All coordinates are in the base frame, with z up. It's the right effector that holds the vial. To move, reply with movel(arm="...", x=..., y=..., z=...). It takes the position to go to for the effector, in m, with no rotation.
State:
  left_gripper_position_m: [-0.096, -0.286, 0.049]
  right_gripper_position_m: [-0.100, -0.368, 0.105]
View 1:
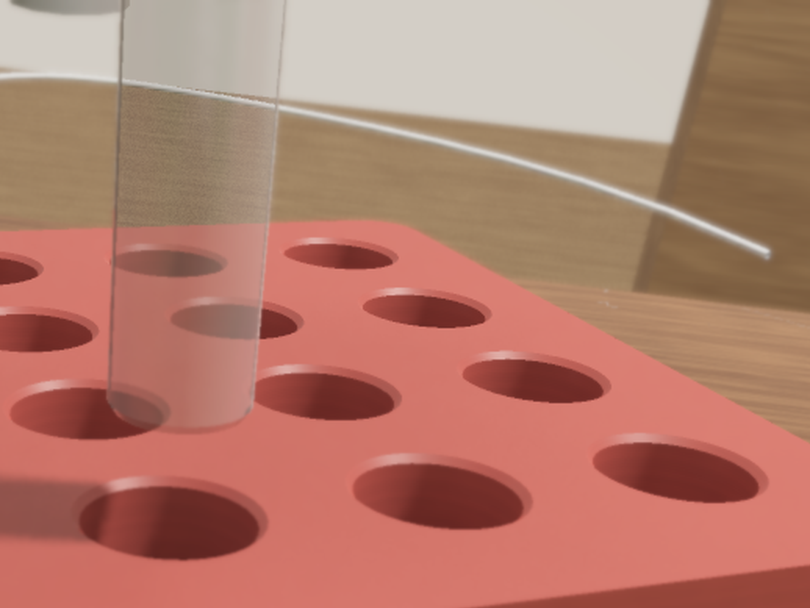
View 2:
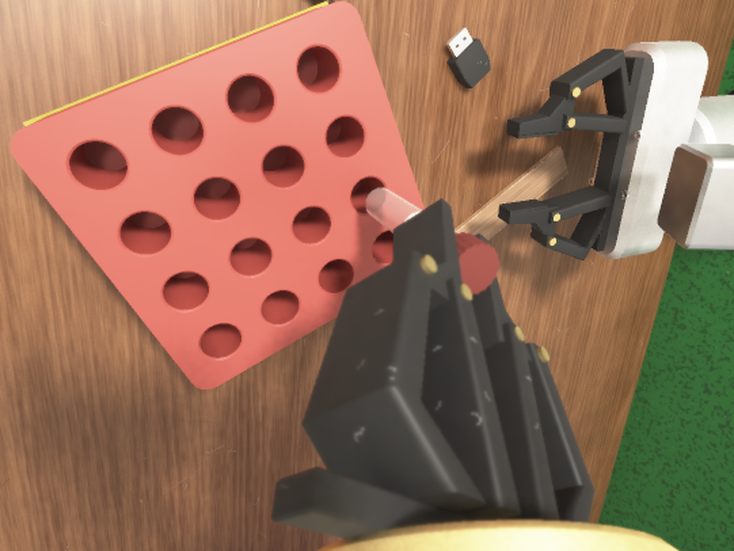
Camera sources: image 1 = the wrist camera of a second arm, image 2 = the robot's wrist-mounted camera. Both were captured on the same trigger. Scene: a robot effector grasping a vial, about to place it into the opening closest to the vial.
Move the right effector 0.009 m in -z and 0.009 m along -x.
movel(arm="right", x=-0.109, y=-0.368, z=0.096)
